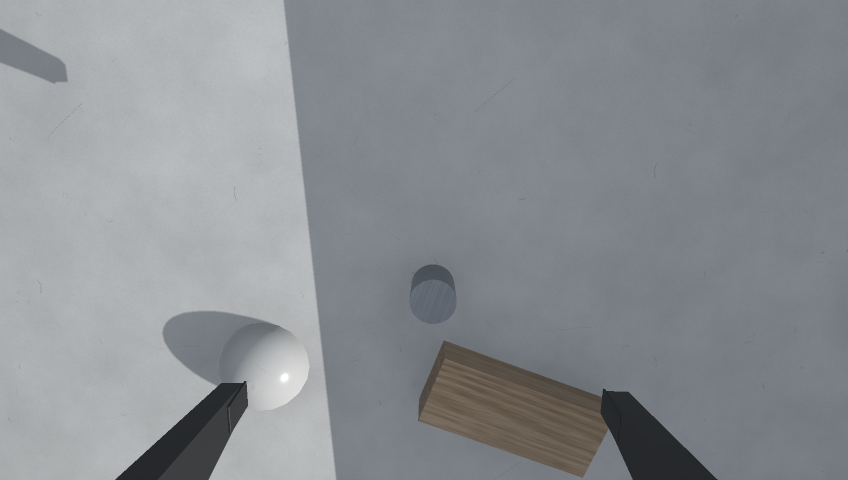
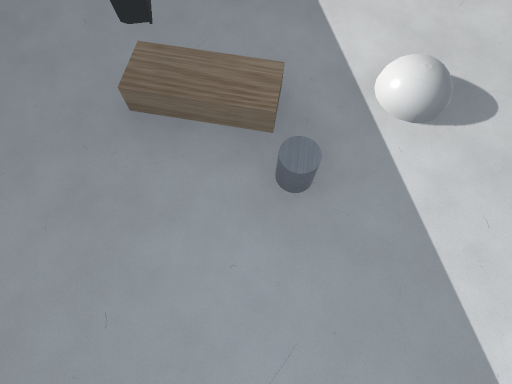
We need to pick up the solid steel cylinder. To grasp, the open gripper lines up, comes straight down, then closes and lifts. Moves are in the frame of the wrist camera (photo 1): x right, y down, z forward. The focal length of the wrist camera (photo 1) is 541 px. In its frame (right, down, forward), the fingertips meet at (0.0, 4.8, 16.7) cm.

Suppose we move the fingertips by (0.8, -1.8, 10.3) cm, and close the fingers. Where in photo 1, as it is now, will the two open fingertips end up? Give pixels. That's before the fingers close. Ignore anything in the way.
(330, 299) and (548, 303)

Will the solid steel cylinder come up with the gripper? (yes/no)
yes
